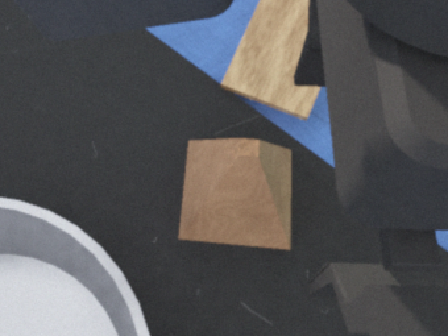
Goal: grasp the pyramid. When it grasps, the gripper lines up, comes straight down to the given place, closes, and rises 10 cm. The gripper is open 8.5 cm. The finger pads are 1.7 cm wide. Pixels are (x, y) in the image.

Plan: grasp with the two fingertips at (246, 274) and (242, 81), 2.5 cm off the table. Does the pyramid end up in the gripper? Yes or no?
Yes
